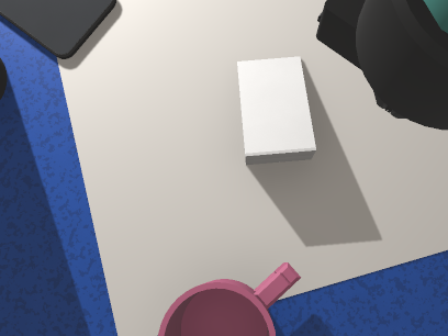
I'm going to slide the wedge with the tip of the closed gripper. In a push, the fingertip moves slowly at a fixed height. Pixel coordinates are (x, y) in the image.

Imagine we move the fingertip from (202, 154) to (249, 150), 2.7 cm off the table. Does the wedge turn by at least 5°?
Yes
